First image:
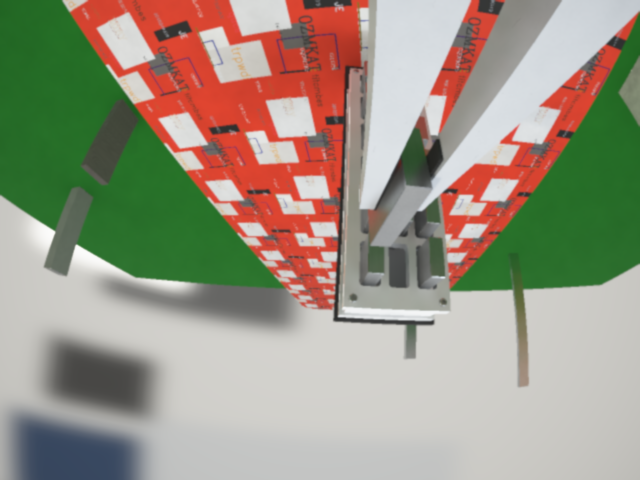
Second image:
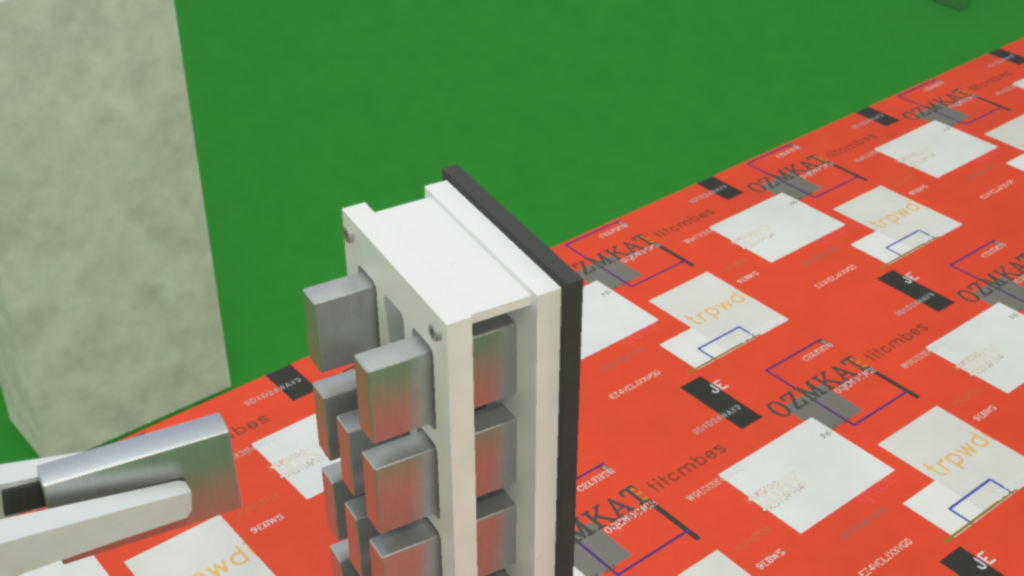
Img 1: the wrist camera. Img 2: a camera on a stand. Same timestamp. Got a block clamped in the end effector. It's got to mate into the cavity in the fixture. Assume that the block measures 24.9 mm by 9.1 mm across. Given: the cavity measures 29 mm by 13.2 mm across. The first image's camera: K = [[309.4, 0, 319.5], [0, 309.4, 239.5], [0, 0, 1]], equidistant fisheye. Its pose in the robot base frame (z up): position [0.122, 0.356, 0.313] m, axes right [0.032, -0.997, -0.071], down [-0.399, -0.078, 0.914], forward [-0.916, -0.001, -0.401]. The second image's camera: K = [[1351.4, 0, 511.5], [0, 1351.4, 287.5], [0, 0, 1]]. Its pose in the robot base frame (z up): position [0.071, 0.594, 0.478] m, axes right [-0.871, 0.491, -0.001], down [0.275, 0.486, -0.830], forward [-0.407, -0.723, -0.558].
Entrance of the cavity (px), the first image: (399, 265)
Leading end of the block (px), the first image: (378, 220)
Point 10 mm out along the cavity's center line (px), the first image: (403, 259)
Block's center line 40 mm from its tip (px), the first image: (408, 164)
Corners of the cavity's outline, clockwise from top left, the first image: (388, 242), (408, 244), (409, 288), (388, 287)
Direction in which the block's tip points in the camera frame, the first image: [-0.08, 0.40, 0.91]
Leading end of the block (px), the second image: (231, 460)
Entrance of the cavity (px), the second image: (395, 345)
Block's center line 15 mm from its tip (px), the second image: (173, 478)
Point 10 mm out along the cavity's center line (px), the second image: (363, 356)
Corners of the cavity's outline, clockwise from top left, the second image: (383, 292), (403, 315), (408, 398), (388, 373)
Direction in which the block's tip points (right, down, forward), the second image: [0.90, -0.25, 0.37]
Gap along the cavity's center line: 58.1 mm
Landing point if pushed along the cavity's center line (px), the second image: (435, 390)
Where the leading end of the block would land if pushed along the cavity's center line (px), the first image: (358, 264)

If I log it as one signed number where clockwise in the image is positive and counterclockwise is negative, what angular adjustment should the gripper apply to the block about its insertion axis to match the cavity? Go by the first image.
3°

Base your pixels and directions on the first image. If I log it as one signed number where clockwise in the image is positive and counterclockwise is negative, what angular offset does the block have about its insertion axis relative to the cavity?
-3°

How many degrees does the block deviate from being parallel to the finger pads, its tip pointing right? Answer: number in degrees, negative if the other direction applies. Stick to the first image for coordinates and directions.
-4

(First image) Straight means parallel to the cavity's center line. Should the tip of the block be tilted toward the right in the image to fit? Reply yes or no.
yes

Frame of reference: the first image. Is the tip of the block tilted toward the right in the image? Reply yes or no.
no

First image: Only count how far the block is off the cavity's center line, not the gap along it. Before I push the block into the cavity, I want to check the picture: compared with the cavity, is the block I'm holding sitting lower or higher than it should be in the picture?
higher

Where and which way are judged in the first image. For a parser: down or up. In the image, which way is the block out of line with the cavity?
up

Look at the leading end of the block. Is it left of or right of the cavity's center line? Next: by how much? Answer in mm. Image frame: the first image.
Left, 25.3 mm

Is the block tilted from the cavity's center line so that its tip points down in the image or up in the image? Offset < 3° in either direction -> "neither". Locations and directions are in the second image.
neither

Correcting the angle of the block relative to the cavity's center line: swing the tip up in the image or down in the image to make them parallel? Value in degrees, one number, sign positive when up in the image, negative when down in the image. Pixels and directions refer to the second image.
2
